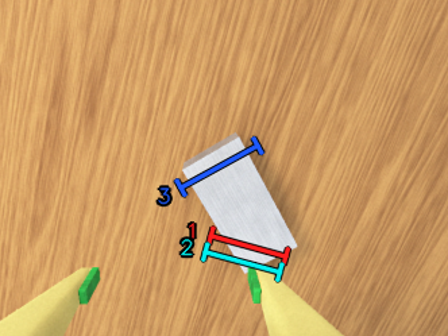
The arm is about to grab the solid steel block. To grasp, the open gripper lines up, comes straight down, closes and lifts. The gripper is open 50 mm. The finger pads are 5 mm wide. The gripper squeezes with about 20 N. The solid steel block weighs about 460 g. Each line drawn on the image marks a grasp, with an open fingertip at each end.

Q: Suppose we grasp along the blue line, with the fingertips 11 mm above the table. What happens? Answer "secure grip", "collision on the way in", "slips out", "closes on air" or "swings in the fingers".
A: secure grip
